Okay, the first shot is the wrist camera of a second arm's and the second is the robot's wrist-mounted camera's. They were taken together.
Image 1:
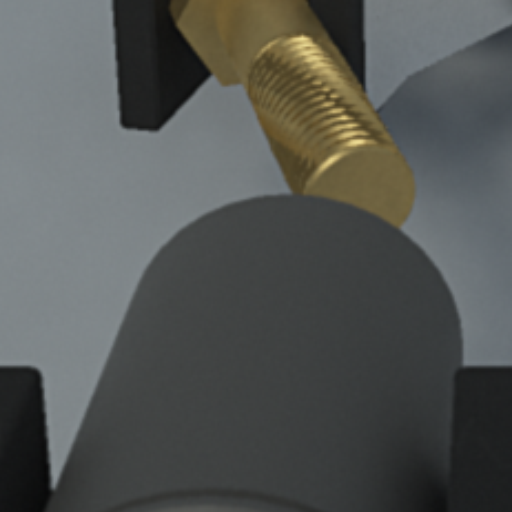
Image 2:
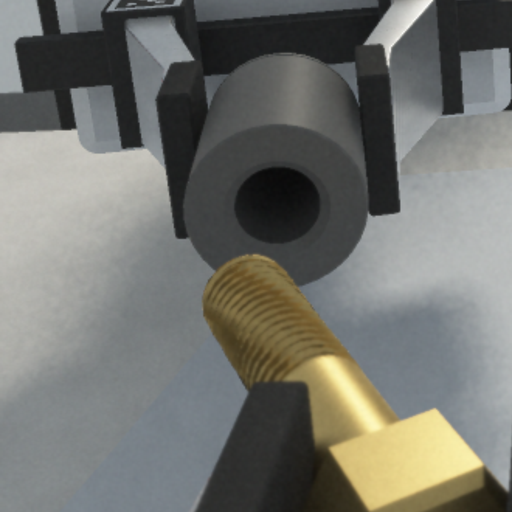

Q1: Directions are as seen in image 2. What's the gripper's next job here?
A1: Tilt the gripped fastener's rear end 19° to the left and 5° further from the camera, pivoting on its tip. Move the gripped fastener 3 mm to the right and 1 mm nearer to the camera. Then slide it straight in.

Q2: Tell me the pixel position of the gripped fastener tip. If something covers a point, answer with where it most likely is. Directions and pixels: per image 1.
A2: x=361, y=200

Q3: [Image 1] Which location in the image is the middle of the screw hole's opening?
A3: x=295, y=343

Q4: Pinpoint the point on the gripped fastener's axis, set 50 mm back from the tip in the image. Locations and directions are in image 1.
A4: x=262, y=16

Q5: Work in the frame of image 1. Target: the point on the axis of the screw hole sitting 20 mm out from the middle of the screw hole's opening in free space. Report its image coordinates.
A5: x=321, y=223

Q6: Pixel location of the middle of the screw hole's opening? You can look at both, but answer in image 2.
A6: x=277, y=209

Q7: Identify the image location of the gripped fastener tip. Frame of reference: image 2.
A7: x=244, y=294

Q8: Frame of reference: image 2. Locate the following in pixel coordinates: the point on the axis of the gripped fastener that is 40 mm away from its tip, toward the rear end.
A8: x=351, y=451

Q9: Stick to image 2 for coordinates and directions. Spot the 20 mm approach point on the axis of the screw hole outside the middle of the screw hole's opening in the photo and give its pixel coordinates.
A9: x=272, y=270

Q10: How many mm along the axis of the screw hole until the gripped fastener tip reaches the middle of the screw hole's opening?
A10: 25 mm

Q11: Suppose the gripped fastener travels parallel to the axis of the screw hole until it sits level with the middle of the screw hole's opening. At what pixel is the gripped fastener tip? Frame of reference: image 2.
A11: x=255, y=214

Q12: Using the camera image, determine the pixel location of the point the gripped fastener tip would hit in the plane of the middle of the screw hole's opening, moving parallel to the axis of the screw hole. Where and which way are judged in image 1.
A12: x=336, y=346
